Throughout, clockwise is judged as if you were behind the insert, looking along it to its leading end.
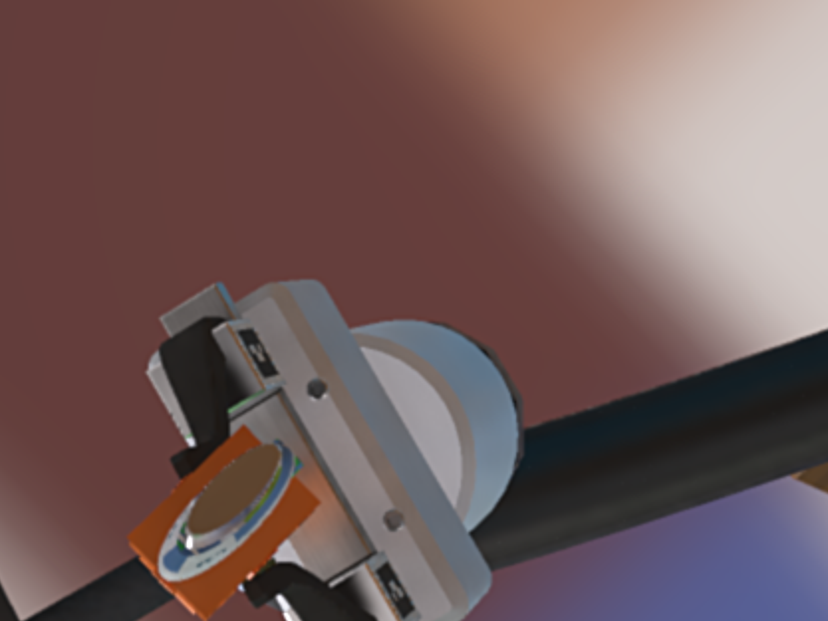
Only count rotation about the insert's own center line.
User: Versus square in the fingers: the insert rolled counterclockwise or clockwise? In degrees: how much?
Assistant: 14° clockwise
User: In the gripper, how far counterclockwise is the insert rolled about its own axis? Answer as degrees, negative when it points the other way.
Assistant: -14
